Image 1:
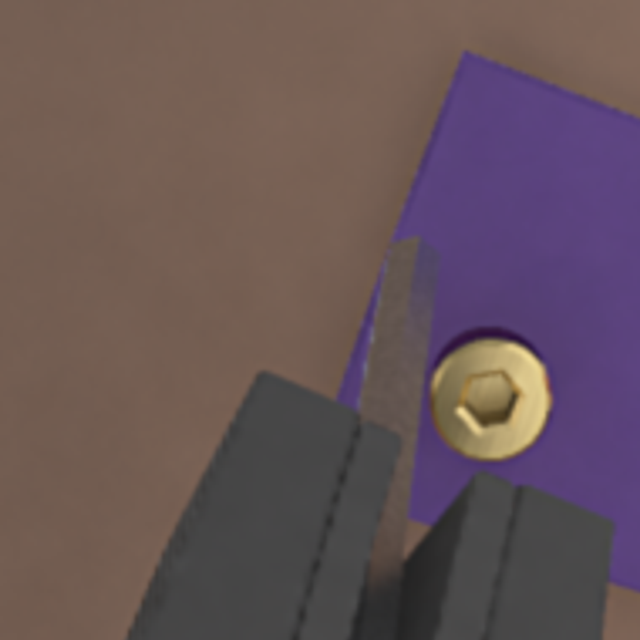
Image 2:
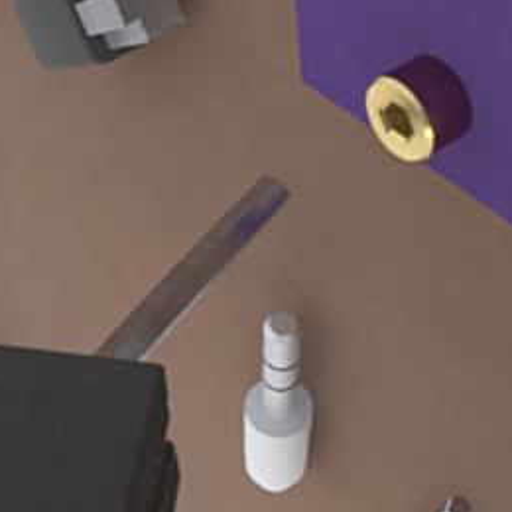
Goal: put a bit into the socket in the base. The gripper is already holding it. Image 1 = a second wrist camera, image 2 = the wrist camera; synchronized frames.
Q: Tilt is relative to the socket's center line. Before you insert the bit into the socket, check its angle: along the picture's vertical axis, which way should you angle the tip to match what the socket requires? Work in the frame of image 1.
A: Down
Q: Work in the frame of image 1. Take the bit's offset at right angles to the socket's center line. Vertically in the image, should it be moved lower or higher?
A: Lower
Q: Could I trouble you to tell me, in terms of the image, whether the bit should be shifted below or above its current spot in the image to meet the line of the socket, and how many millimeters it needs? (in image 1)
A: Below, 13.0 mm
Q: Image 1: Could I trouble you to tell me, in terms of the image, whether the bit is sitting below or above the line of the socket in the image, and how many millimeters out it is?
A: Above, 13.0 mm
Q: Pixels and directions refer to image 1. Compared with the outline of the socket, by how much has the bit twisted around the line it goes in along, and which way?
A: Anticlockwise, 6°.
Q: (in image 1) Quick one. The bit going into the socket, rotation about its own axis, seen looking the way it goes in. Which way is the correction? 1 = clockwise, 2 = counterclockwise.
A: 1
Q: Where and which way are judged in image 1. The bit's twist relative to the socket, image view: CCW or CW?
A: CCW
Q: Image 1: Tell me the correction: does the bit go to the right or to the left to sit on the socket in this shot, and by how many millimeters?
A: To the right, 4.9 millimeters
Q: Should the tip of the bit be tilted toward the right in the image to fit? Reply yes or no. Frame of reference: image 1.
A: no
